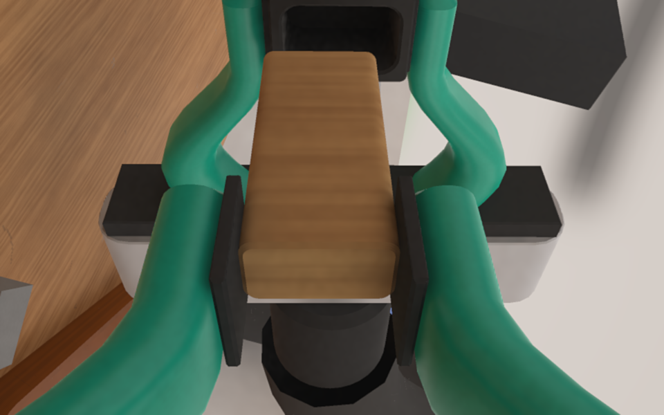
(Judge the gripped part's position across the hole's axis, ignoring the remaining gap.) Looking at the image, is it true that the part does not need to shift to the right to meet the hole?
No
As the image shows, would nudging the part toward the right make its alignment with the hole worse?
No
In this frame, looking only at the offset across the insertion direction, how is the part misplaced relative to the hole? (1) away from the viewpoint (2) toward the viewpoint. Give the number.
1
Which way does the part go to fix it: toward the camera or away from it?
Toward the camera, 0.8 mm.
